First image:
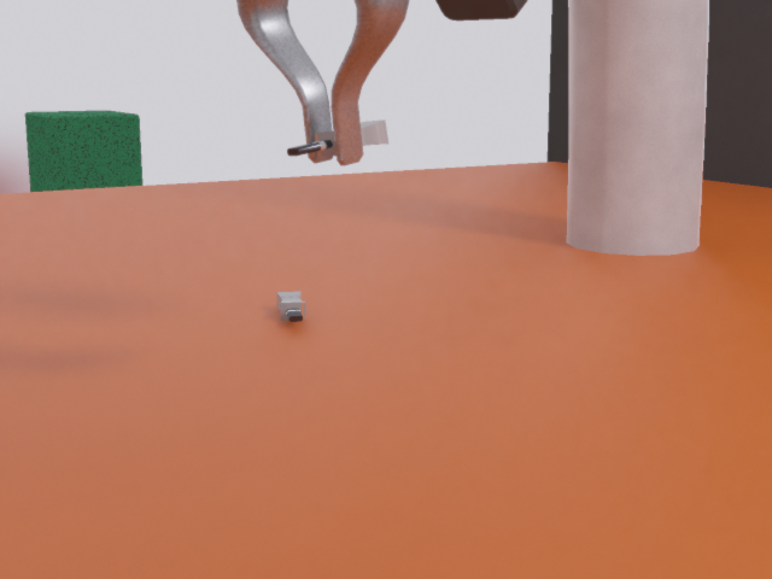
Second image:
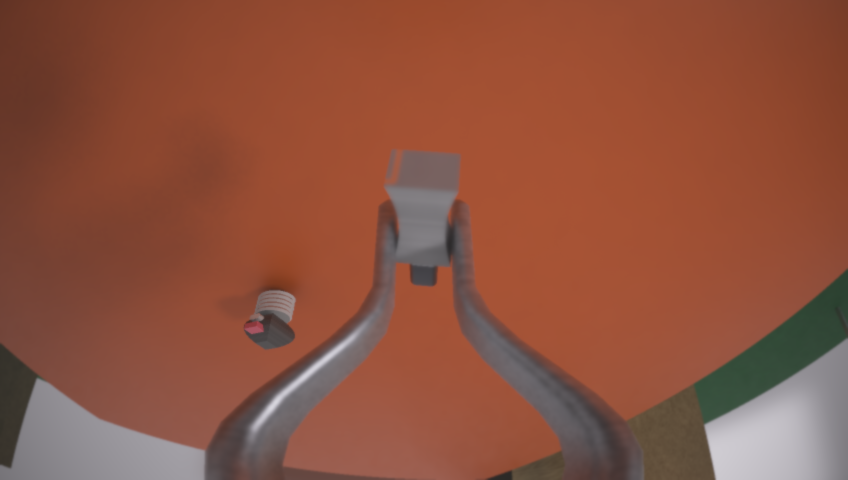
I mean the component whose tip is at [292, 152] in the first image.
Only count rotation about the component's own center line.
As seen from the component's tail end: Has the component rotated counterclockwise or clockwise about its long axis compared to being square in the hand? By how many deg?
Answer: 6 degrees clockwise
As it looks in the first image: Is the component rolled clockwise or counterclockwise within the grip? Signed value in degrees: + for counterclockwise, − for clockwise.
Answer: 6
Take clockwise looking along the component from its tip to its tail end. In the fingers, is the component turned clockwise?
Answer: No
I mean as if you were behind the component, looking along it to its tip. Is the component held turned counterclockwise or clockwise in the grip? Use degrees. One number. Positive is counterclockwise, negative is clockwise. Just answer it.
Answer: -6
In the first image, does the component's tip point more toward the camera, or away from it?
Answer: Toward
